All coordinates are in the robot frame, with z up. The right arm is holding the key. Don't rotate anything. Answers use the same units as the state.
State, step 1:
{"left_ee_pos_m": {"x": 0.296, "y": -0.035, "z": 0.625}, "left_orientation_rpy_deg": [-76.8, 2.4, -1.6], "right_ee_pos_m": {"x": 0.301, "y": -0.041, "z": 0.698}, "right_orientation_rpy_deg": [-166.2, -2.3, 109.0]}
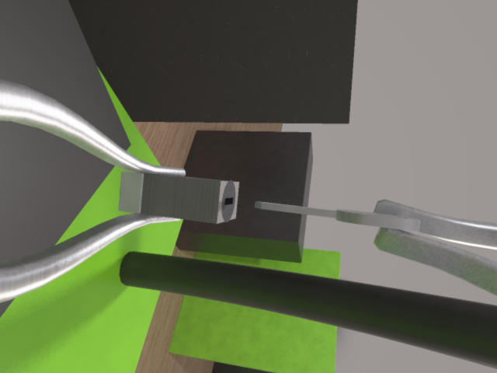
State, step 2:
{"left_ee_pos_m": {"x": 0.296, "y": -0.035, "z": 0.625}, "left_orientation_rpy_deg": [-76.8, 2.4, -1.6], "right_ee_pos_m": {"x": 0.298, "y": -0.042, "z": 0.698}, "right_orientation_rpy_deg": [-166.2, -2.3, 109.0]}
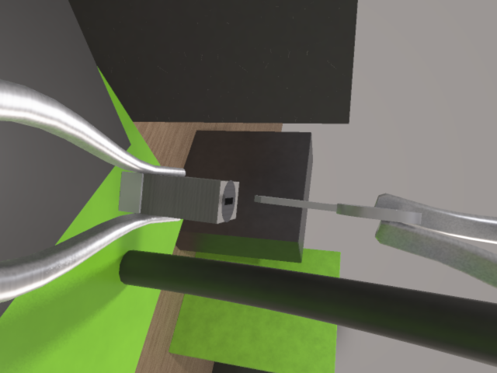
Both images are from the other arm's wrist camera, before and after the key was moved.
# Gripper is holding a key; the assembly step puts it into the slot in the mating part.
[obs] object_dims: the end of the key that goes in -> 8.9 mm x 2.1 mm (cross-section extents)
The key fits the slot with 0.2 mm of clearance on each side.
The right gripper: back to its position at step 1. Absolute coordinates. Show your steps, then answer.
Now at {"x": 0.298, "y": -0.042, "z": 0.698}
Move by {"x": 0.003, "y": 0.001, "z": 0.000}
x: 0.298 + 0.003 = 0.301
y: -0.042 + 0.001 = -0.041
z: 0.698 + 0.000 = 0.698
So: {"x": 0.301, "y": -0.041, "z": 0.698}

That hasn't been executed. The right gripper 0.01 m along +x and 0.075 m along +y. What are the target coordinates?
{"x": 0.308, "y": 0.033, "z": 0.698}

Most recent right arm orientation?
[-166.2, -2.3, 109.0]
